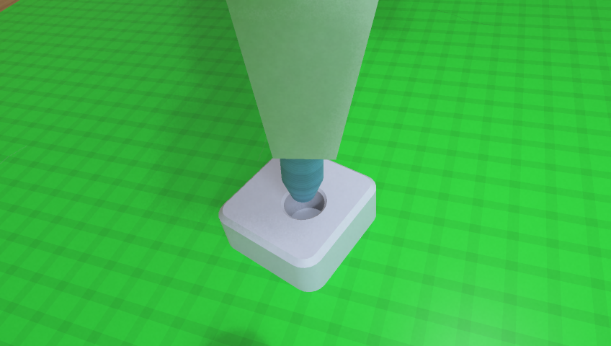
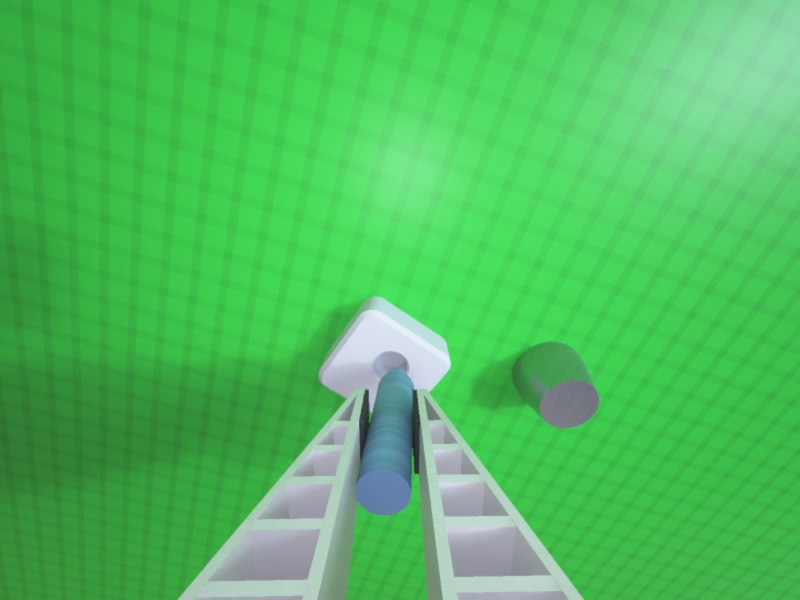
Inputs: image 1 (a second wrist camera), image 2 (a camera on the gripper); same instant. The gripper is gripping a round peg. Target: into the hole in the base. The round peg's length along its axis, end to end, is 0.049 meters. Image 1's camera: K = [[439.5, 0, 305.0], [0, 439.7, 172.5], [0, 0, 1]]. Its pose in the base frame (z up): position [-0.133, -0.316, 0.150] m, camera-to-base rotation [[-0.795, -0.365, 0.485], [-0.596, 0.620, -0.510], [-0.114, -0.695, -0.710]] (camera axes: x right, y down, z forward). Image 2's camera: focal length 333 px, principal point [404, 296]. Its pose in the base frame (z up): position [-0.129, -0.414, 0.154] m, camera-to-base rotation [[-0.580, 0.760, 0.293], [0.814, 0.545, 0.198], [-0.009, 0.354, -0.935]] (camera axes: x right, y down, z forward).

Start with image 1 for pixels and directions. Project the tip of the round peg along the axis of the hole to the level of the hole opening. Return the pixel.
[305, 208]
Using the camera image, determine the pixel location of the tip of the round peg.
[303, 193]
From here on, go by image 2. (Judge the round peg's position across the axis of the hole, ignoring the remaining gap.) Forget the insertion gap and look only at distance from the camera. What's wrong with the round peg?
Too close to the camera.
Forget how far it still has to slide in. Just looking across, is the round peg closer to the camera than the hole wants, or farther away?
closer
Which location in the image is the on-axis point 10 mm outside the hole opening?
[388, 383]
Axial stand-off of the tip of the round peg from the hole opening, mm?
7 mm
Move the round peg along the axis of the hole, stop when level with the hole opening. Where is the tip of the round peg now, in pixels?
[398, 366]
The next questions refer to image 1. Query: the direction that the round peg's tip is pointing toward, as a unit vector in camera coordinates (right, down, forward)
[0.02, 0.72, 0.69]
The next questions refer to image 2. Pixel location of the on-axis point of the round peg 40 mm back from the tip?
[386, 461]
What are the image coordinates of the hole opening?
[390, 367]
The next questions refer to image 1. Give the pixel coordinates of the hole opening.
[303, 201]
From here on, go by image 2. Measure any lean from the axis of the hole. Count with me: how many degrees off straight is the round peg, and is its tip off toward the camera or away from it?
5 degrees, away from the camera.
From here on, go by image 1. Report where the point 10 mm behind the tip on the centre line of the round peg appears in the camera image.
[302, 168]
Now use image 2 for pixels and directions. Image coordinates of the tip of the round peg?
[397, 377]
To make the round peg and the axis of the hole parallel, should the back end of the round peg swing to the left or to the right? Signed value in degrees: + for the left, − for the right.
-2
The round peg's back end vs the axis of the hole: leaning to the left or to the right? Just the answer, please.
left
